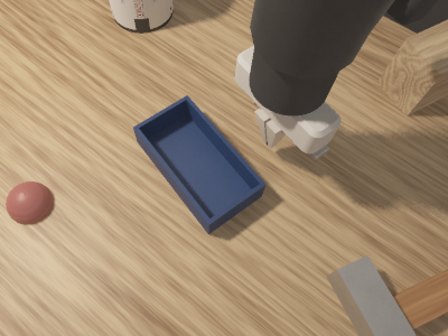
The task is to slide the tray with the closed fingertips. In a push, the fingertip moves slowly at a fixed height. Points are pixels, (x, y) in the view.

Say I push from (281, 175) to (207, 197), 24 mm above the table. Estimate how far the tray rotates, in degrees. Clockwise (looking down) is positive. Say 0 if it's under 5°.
36
